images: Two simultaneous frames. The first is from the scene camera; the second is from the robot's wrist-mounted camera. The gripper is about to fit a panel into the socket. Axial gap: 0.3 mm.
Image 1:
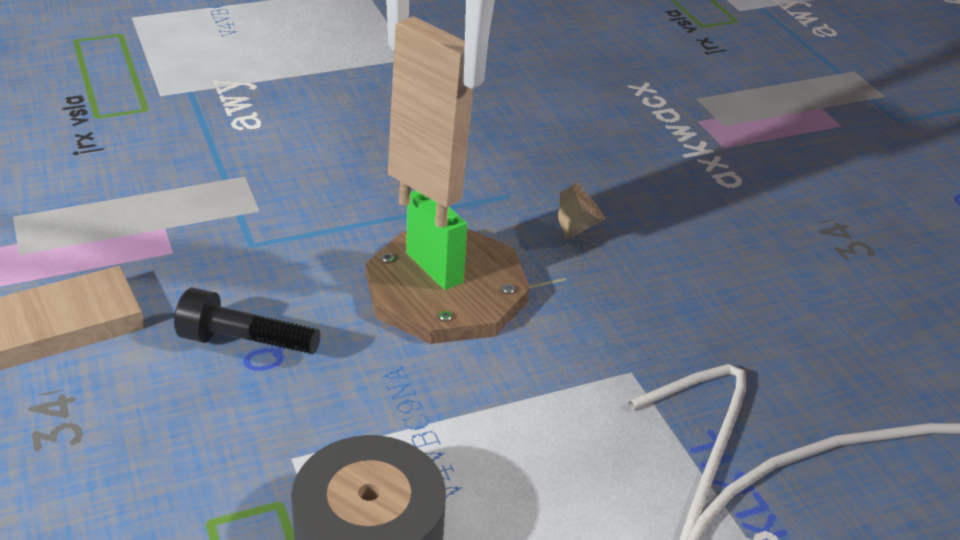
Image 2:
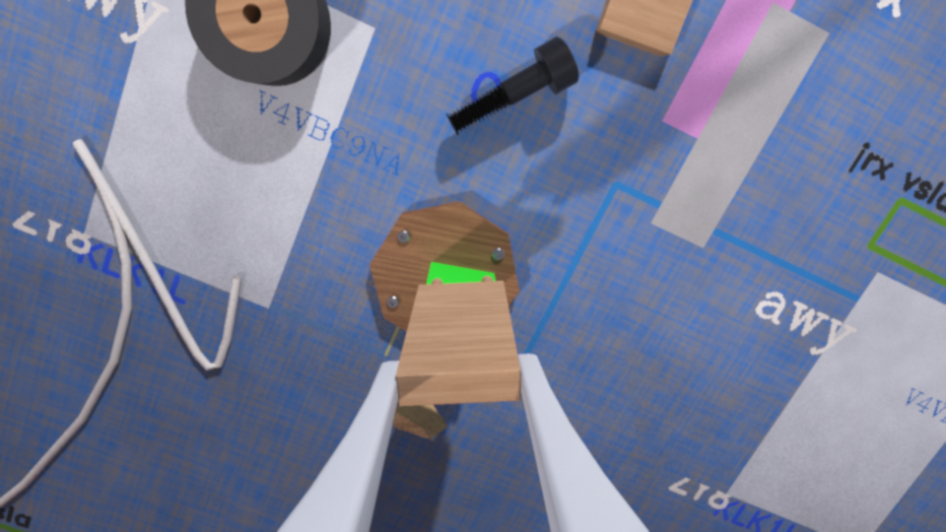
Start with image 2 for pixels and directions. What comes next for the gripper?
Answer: Tilt the panel's back end 2.5° to the near side, pivoting on its leading end. Twist it 13.8° clockwise, as seen from its back end. Shift the panel 1 mm left and 7 mm to the far side. Then guide it straight in.

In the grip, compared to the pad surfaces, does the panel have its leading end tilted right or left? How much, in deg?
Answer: 0.7° right
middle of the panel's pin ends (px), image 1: [422, 214]
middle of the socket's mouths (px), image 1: [437, 208]
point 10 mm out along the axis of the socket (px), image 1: [437, 186]
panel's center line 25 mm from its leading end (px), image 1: [426, 157]
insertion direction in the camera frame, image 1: [-0.06, 0.77, 0.63]
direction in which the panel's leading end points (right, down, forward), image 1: [-0.09, 0.79, 0.61]
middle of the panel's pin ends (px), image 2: [462, 281]
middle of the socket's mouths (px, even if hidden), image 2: [460, 299]
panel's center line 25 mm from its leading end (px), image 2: [461, 308]
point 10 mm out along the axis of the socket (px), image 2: [460, 308]
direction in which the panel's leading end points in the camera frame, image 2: [0.00, -0.30, 0.95]
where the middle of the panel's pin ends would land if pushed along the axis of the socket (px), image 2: [462, 281]
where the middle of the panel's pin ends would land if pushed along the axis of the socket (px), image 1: [422, 214]

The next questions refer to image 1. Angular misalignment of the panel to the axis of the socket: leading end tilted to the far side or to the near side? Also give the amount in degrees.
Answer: 1.4° to the near side
